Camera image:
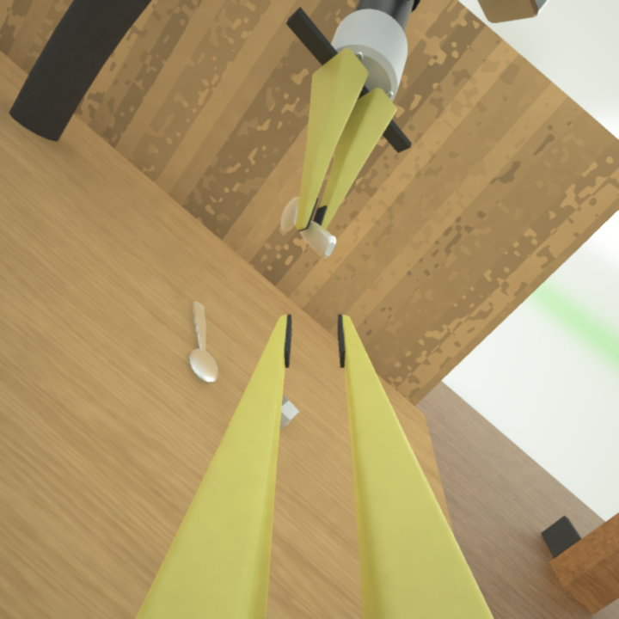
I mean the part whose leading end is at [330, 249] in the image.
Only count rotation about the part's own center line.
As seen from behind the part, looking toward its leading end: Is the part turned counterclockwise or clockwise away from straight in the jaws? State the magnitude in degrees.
10° clockwise
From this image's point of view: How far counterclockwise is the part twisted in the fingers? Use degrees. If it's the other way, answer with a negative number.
10
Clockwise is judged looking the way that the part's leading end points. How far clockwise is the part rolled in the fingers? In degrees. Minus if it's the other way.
10
